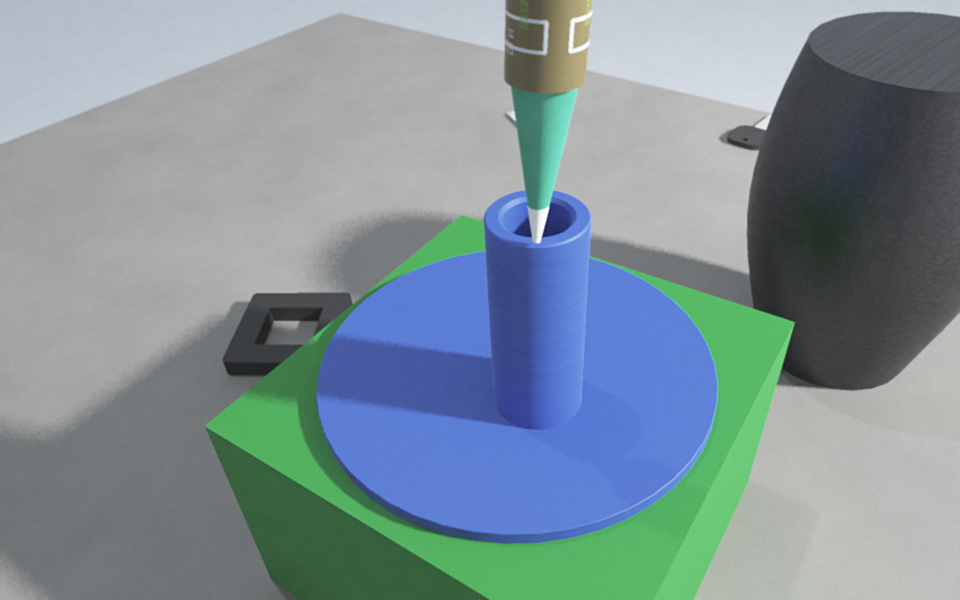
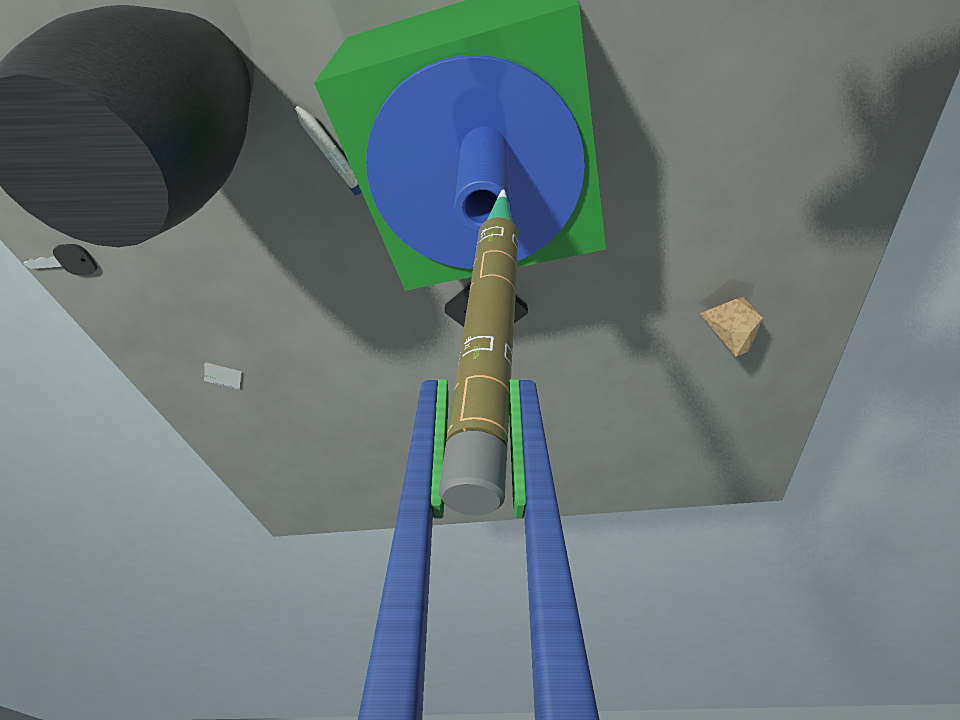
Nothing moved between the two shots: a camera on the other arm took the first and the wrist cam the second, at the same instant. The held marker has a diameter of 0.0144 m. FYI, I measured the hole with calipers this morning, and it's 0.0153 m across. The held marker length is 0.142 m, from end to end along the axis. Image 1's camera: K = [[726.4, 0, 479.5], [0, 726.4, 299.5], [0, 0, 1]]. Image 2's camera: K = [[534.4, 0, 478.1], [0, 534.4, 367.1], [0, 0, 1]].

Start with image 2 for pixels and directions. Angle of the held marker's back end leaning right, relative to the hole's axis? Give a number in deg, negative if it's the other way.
-3
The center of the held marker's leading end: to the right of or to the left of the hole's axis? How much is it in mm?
8.4 mm right
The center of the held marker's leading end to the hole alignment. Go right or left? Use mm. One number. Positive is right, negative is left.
-8.4
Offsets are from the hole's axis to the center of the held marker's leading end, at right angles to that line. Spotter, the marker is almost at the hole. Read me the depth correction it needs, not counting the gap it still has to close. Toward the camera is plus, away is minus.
-7.9 mm
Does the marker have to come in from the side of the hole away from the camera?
No
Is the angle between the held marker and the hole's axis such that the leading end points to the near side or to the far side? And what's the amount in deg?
0°
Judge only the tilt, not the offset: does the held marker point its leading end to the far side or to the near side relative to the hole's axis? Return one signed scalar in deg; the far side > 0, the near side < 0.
0
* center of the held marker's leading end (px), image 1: [536, 241]
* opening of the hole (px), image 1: [537, 215]
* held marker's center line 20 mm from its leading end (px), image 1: [541, 150]
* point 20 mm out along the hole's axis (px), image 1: [536, 130]
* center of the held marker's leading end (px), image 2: [503, 191]
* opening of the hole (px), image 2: [482, 208]
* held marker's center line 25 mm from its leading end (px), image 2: [499, 222]
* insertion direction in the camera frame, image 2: [0.02, -0.71, 0.71]
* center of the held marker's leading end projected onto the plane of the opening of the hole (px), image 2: [503, 189]
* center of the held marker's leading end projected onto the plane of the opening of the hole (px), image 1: [536, 246]
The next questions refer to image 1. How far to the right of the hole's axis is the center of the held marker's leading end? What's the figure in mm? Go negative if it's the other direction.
-0.2
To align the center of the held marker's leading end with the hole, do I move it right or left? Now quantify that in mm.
0.2 mm right
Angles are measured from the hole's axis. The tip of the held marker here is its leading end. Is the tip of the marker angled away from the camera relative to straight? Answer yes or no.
no
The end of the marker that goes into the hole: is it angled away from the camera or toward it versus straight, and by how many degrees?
Toward the camera, 2°
